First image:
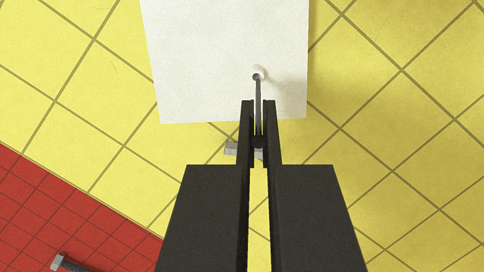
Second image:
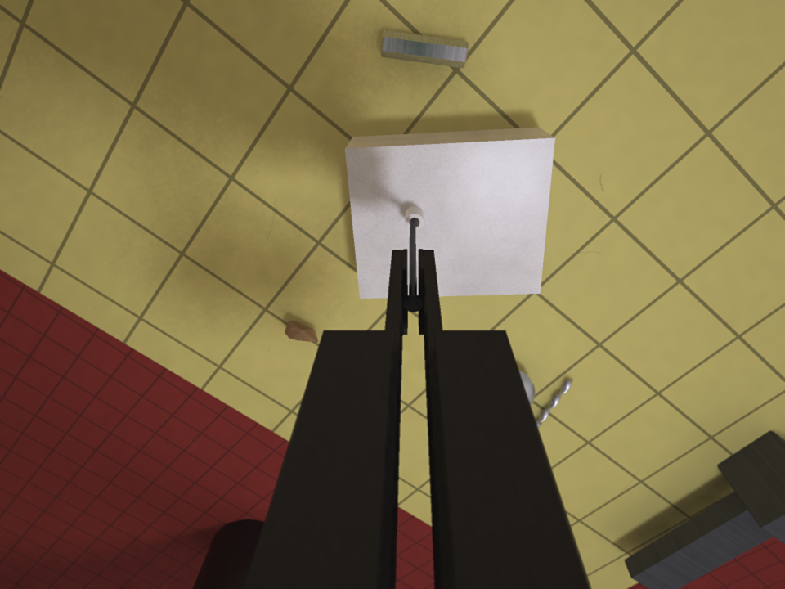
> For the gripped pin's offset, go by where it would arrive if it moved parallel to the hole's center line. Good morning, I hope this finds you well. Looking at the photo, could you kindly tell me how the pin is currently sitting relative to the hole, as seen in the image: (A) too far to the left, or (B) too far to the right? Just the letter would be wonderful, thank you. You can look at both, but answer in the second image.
A
